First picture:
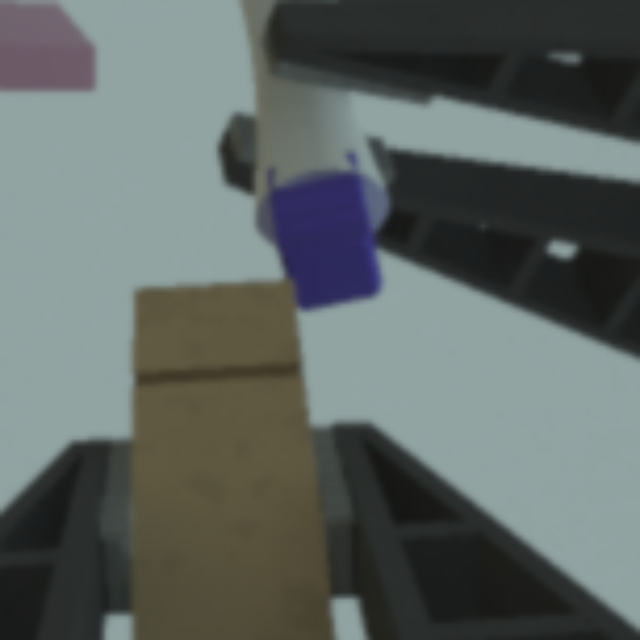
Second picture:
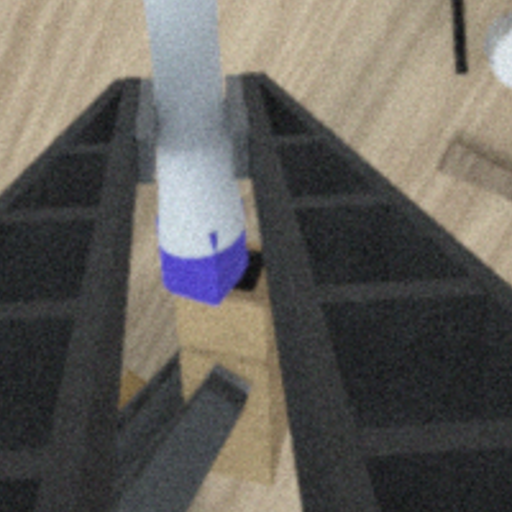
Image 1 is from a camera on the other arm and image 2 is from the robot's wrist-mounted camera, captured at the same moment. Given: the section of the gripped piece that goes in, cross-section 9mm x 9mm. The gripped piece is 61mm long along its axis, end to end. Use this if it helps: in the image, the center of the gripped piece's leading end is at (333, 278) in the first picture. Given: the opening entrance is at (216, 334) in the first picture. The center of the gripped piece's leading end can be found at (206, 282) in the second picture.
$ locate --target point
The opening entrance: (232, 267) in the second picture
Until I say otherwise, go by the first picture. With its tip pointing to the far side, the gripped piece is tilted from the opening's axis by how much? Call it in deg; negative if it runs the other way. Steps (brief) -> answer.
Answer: Tip at (333, 278)
20 mm back along its center line: (309, 141)
If it were straight, that would be at (313, 144)
The difference has a component of 4.1 px to the near side
At about 7.42 px/mm, that's 4.1 / 7.42 = 0.6 mm
Its back end leans asin(0.6 / 20) = 2° that way, so its tip points to the far side
Answer: 2
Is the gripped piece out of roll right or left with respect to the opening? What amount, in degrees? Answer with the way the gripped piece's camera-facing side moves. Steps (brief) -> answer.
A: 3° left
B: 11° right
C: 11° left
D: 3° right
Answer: Across its tip, its midline runs from (293, 286) to (372, 270)
Matched to the opening, that would run from (293, 281) to (372, 275)
So it's rolled about 11° left
Answer: C
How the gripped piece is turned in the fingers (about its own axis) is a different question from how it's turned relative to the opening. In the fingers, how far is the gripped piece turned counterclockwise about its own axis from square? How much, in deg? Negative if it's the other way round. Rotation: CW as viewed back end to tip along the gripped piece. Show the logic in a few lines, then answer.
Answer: Across its tip, its midline runs from (293, 286) to (372, 270)
Square in the fingers, that would run from (295, 272) to (369, 285)
So it's rolled about 31° clockwise
Answer: -31
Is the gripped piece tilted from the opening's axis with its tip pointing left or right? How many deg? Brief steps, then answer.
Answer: Tip at (333, 278)
20 mm back along its center line: (309, 141)
If it were straight, that would be at (313, 144)
The difference has a component of 3.3 px left
At about 9.63 px/mm, that's 3.3 / 9.63 = 0.3 mm
Its back end leans asin(0.3 / 20) = 1° that way, so its tip points right
Answer: Right, 1°
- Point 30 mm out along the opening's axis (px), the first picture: (204, 128)
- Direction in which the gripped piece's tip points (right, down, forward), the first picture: [0.10, 0.69, -0.72]
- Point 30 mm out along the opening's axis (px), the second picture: (222, 93)
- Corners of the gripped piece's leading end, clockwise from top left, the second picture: (196, 260), (242, 273), (217, 307), (170, 292)
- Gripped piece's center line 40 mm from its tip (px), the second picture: (182, 16)
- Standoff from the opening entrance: 6.1 mm
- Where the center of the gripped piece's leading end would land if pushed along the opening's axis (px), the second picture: (209, 318)
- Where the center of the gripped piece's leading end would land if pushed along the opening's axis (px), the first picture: (340, 326)
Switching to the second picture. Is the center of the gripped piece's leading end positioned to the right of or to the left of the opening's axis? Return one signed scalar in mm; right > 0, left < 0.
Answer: -3.8
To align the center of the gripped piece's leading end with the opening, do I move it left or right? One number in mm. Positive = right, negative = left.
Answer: 3.8
